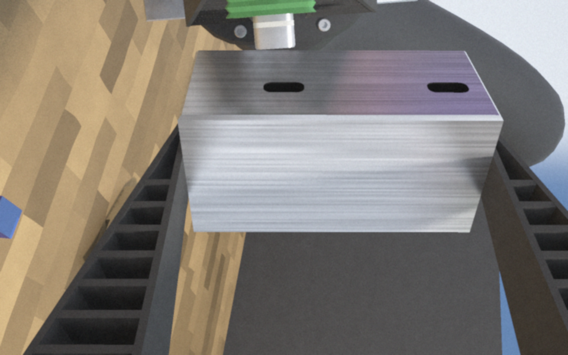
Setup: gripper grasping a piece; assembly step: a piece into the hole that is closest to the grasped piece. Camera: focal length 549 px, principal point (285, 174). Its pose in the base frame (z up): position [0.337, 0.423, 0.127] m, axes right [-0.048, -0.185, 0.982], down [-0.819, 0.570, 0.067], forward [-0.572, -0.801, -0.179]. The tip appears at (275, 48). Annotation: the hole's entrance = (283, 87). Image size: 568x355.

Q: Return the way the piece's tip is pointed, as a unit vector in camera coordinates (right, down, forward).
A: [0.07, 0.96, 0.27]
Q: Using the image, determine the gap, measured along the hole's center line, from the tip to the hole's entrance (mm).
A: 10.9 mm
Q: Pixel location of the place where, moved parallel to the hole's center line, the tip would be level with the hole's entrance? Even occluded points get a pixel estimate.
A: (275, 88)
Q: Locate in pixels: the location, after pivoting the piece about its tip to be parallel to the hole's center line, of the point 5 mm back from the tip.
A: (275, 28)
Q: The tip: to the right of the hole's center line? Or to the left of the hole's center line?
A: Left
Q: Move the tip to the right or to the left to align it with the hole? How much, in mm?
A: Right, 2.0 mm
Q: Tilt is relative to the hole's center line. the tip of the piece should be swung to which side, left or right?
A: left
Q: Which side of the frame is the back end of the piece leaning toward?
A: Left
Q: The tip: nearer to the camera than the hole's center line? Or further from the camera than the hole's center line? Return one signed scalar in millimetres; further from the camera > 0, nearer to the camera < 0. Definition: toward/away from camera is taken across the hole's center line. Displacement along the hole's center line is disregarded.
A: -0.6
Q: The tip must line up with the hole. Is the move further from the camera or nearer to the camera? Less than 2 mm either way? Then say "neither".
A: neither
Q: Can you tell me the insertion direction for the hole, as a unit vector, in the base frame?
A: [-1.00, -0.07, -0.06]
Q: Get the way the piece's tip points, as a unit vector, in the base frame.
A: [-0.94, 0.32, 0.09]
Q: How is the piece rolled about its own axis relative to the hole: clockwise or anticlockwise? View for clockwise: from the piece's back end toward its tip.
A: Clockwise
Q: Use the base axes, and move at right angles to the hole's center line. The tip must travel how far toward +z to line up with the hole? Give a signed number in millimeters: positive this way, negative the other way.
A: 1.9
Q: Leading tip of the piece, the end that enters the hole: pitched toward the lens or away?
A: Toward the lens
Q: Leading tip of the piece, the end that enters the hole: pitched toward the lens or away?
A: Toward the lens
